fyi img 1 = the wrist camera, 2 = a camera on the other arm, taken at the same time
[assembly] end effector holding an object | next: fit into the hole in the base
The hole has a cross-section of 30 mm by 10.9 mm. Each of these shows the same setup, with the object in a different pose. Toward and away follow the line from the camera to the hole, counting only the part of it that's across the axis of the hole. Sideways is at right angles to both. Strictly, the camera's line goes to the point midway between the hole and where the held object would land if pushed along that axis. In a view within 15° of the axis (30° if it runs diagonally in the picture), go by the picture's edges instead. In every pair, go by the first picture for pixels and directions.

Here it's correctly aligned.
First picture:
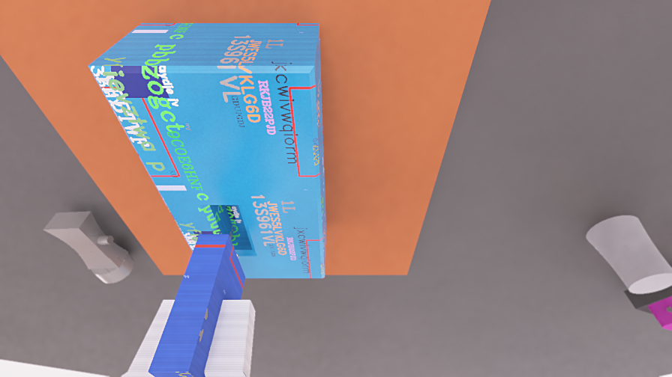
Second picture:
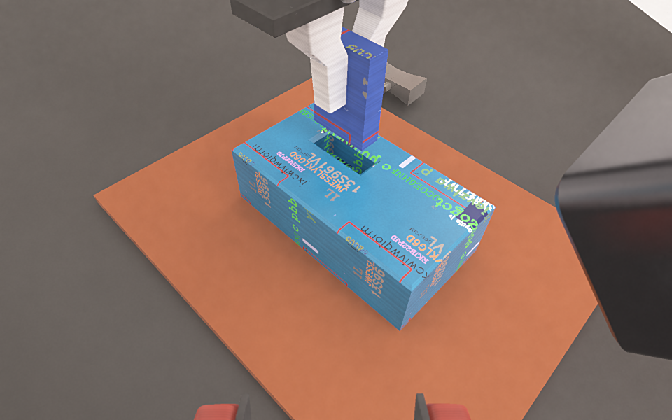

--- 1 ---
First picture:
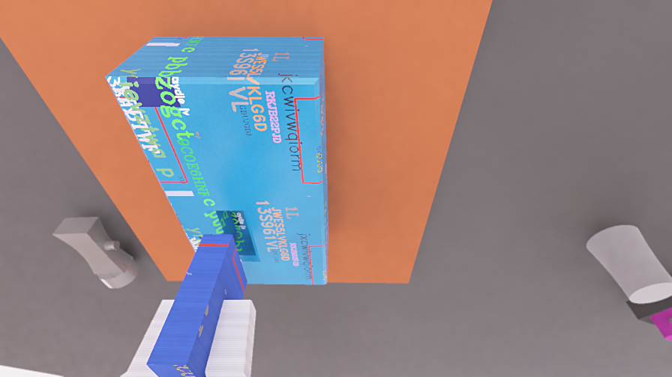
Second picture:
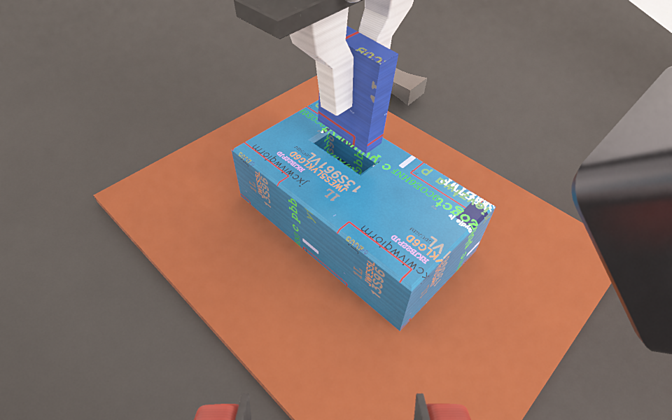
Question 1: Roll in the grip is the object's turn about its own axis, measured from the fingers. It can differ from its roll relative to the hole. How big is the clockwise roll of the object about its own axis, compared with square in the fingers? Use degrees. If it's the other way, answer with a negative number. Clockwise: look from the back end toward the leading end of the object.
0
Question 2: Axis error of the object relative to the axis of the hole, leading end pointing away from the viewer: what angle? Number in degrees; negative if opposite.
+2
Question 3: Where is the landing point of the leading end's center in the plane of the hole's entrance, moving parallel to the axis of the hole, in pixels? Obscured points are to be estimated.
[234, 234]
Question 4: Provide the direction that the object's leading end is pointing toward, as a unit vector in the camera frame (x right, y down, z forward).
[0.02, -0.65, 0.76]

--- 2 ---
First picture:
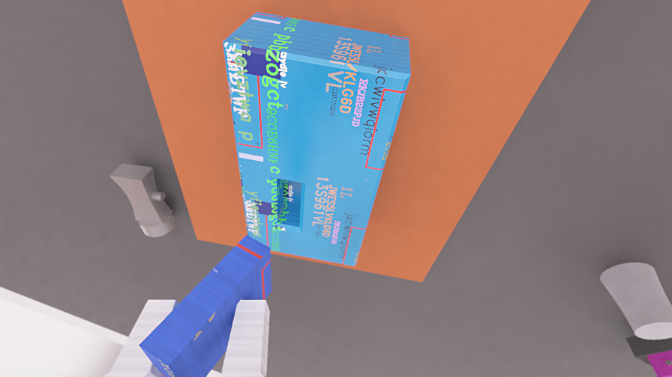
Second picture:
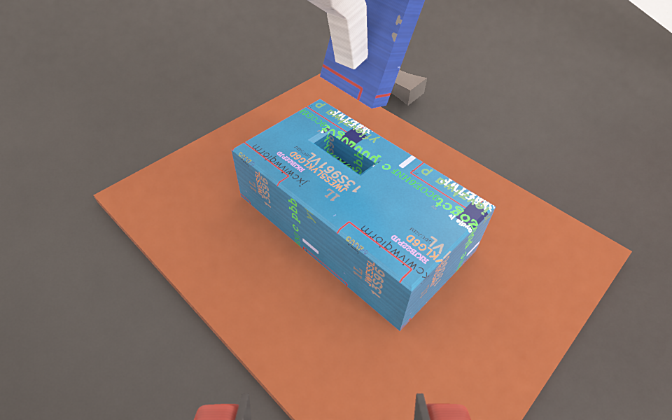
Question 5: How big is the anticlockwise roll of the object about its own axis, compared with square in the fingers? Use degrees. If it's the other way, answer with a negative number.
-8
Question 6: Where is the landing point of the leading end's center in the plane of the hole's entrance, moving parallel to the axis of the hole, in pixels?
[281, 205]
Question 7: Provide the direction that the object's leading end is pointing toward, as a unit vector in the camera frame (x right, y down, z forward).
[0.46, -0.57, 0.69]

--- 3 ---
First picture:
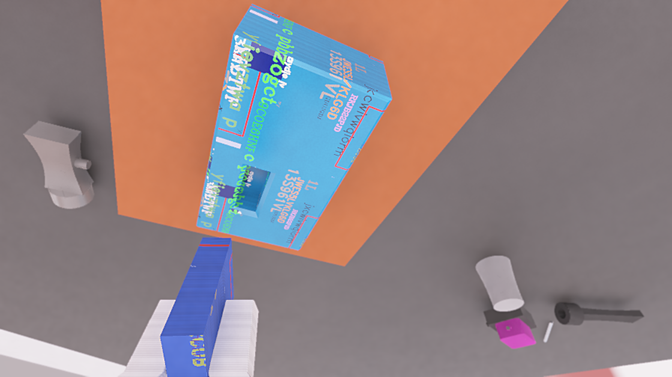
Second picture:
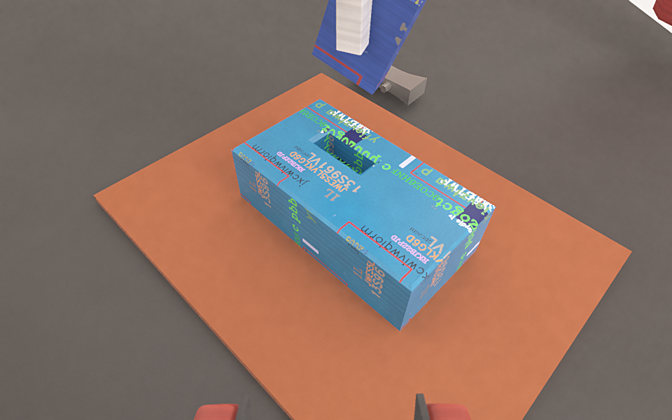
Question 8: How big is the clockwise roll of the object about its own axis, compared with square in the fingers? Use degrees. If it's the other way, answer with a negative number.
+6
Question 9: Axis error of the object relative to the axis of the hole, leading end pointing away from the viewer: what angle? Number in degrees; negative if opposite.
+20
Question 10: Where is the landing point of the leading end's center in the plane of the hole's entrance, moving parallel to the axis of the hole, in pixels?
[240, 195]
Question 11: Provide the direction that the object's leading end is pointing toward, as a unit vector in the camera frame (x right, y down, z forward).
[-0.12, -0.44, 0.89]

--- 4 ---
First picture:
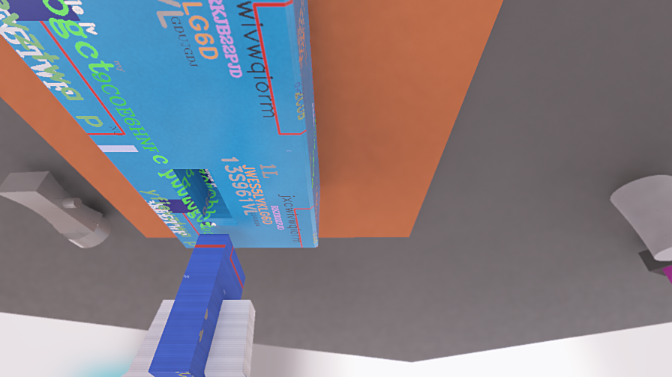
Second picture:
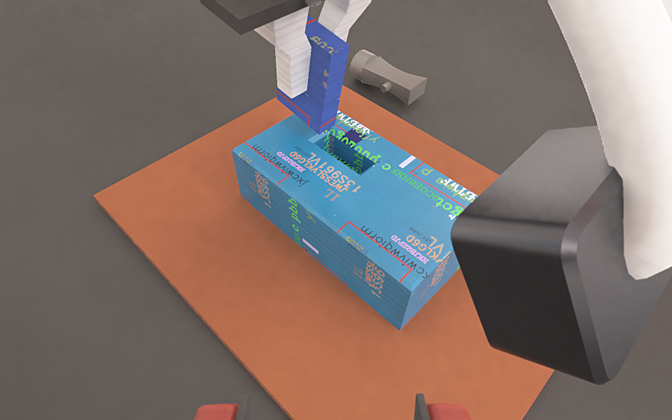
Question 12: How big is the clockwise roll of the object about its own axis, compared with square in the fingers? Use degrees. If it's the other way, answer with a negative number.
0
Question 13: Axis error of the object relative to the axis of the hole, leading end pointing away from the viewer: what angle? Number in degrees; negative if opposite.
+8
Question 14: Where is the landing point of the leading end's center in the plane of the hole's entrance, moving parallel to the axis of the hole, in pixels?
[229, 233]
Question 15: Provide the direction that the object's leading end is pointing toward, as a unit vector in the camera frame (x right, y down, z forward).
[0.00, -0.71, 0.71]

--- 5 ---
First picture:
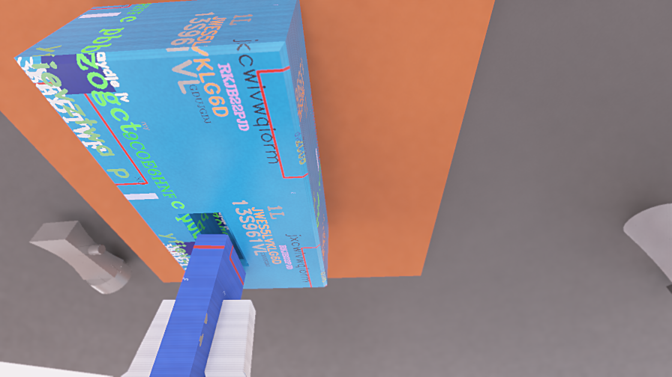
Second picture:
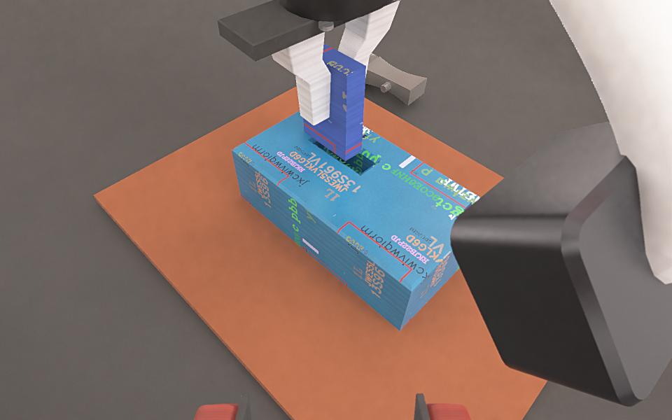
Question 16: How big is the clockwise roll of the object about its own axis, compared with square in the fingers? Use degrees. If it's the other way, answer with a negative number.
0
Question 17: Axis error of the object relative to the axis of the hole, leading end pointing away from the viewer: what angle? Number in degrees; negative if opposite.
-2
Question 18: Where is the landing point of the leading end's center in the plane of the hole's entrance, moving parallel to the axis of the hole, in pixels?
[224, 253]
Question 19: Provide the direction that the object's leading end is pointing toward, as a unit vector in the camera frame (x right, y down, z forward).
[0.01, -0.76, 0.66]
